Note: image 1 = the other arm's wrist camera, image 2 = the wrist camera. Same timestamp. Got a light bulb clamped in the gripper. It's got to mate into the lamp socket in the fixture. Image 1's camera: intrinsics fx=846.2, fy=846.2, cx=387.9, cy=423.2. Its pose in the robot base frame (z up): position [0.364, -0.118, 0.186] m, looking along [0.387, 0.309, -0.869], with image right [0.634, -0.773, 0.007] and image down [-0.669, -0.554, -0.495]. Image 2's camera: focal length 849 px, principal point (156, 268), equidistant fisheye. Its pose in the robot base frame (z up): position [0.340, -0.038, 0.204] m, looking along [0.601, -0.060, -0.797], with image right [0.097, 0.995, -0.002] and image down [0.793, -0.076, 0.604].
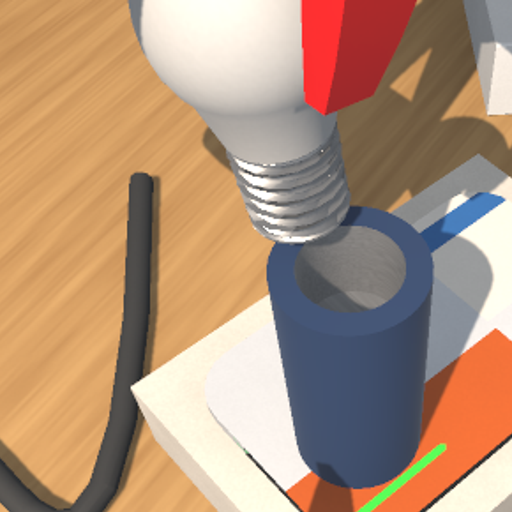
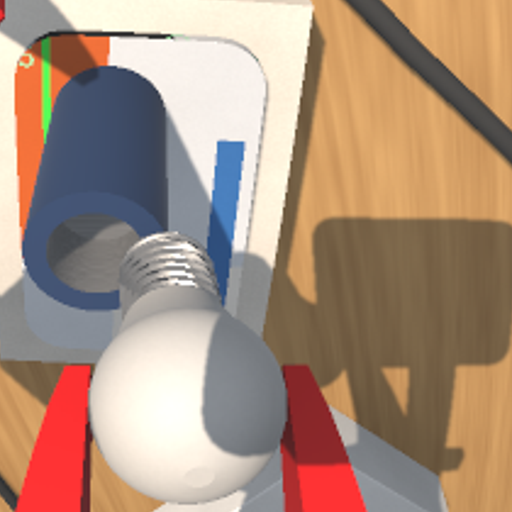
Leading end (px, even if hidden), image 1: (300, 207)
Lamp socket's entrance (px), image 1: (350, 267)
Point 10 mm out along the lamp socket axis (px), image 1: (348, 223)
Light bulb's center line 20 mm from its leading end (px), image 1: (273, 104)
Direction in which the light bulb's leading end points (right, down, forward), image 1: [0.10, 0.50, 0.86]
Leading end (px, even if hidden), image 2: (165, 270)
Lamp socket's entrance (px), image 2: (95, 254)
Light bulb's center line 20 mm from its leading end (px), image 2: (177, 340)
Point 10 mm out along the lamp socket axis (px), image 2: (91, 289)
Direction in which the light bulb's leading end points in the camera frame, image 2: [-0.08, -0.55, 0.83]
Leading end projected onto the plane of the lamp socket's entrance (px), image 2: (165, 259)
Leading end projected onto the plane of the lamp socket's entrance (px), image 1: (301, 221)
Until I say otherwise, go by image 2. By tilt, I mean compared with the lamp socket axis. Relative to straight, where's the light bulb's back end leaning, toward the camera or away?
It's leaning toward the camera.
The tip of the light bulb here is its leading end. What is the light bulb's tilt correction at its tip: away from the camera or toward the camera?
The tip needs 4° toward the camera.
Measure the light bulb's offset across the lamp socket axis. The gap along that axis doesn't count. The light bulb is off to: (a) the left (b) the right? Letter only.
b
